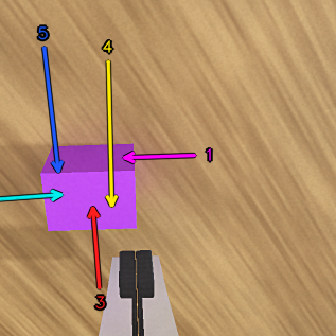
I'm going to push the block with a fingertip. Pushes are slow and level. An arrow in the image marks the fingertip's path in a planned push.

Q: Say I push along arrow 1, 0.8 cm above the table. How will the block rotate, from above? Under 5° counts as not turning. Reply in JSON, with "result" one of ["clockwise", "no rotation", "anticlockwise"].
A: {"result": "anticlockwise"}
